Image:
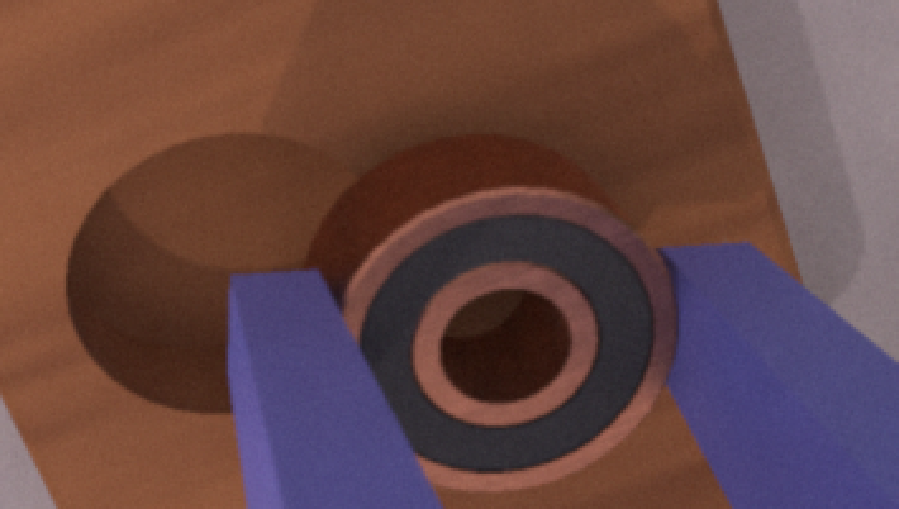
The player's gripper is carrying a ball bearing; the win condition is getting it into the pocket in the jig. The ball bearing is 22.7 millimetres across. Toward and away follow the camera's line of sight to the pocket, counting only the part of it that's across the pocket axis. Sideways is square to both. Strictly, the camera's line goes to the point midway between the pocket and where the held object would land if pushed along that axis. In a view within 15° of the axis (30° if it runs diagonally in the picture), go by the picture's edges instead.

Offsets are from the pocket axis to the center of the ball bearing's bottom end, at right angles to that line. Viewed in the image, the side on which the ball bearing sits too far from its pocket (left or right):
Right
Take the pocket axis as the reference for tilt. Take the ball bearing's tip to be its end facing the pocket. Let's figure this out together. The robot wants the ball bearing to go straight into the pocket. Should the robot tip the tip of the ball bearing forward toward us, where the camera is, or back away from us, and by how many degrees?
Forward toward us, 4 degrees.
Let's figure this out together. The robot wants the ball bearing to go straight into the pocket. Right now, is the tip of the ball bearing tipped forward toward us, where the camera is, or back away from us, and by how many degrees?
Back away from us, 4 degrees.
